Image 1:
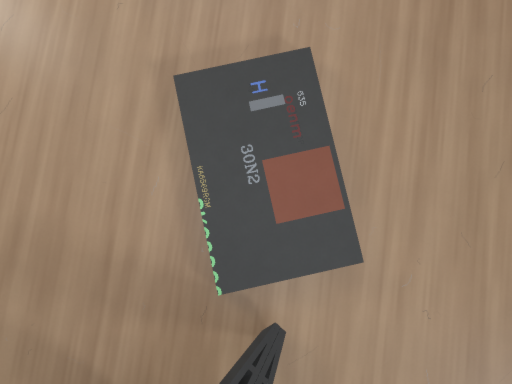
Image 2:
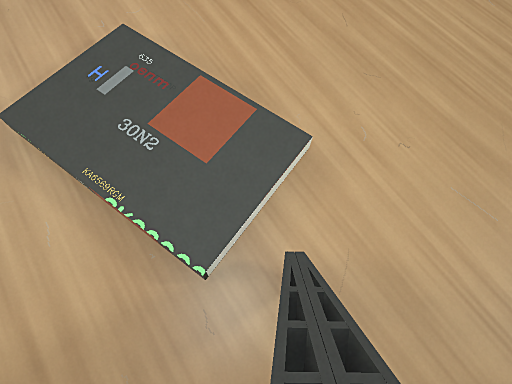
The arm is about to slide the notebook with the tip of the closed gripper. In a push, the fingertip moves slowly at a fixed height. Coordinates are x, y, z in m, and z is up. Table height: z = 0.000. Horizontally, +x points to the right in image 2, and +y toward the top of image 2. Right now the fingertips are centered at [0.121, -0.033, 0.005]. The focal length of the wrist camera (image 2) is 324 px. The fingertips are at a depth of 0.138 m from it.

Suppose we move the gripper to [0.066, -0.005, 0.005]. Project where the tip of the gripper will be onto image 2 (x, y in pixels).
[170, 204]

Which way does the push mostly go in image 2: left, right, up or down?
left

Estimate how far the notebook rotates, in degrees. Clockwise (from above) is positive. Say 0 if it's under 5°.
13

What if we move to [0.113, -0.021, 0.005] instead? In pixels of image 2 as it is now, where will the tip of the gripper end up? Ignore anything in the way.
[273, 240]
